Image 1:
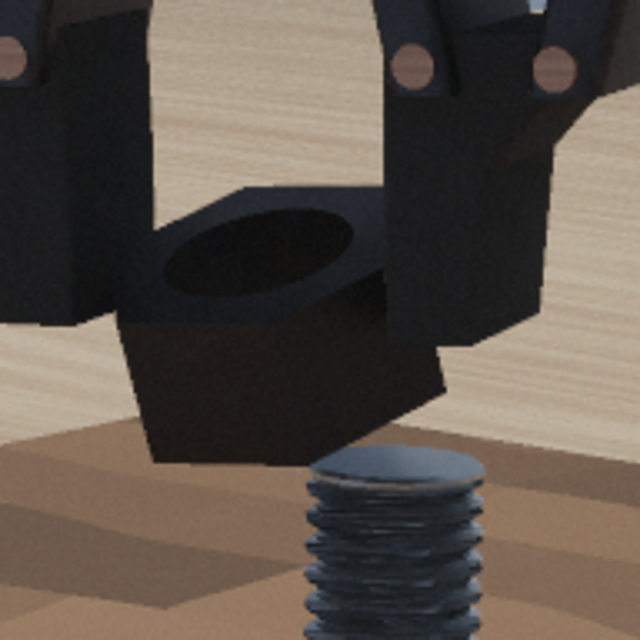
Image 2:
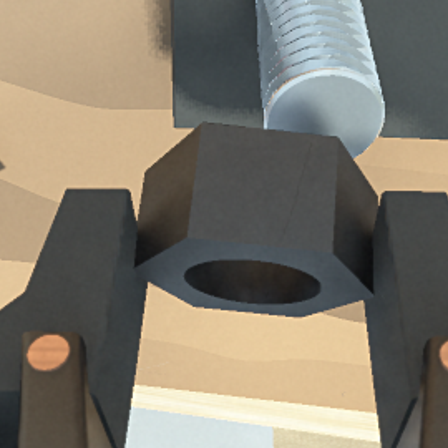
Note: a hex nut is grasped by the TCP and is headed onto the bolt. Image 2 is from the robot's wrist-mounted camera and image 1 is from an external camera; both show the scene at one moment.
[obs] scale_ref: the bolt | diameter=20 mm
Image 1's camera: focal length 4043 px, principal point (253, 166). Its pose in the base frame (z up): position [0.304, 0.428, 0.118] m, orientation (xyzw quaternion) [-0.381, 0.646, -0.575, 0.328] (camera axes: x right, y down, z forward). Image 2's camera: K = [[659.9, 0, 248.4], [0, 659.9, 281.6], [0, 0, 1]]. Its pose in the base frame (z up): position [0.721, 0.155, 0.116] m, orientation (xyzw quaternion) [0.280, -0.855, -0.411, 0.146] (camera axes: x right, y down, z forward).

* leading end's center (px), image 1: (292, 392)
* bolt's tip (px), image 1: (395, 461)
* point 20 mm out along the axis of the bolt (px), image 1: (399, 278)
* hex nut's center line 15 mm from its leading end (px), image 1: (262, 268)
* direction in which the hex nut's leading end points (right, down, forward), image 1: [0.22, 0.90, 0.38]
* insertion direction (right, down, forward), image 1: [-0.01, 0.99, 0.12]
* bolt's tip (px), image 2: (324, 124)
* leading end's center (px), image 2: (262, 182)
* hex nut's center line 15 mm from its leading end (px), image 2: (253, 271)
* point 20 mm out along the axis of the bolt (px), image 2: (337, 215)
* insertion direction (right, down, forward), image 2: [-0.02, -0.79, 0.62]
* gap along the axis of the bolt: 7.6 mm
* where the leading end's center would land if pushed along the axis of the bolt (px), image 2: (260, 150)
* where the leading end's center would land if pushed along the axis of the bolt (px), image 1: (291, 461)
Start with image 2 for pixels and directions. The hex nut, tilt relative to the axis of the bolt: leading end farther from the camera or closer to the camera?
closer
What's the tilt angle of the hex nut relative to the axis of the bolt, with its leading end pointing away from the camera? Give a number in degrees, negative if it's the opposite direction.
-19
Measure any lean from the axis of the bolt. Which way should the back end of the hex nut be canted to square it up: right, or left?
It should be canted right.
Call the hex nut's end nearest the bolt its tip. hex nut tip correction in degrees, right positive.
-9
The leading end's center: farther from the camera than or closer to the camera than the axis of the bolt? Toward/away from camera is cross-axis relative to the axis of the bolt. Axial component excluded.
farther
